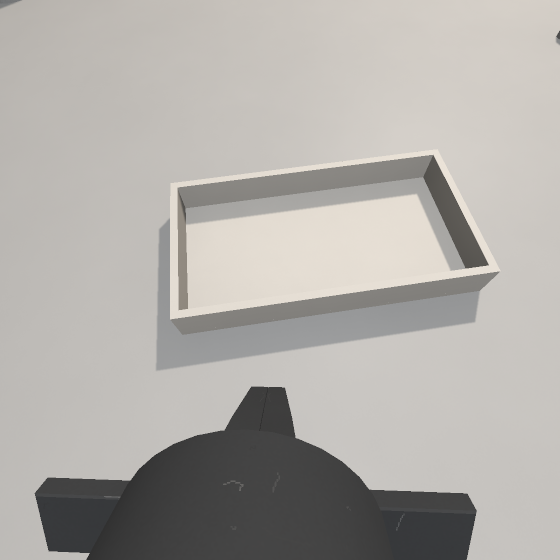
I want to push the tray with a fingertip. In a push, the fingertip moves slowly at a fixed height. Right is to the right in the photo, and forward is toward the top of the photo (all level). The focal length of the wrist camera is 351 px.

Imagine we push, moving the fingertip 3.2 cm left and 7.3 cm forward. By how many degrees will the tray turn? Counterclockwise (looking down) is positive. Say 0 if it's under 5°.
-23

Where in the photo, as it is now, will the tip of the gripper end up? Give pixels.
(209, 252)

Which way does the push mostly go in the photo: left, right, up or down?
up
